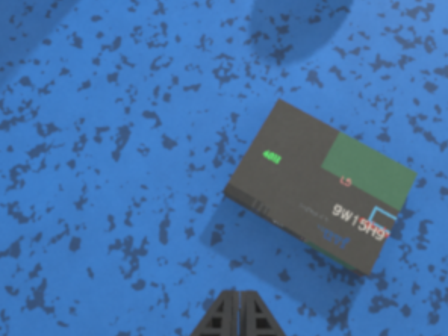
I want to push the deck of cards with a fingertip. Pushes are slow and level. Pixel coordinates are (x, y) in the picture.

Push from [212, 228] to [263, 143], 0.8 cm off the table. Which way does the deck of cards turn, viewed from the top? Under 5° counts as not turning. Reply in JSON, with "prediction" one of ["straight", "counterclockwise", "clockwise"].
{"prediction": "clockwise"}
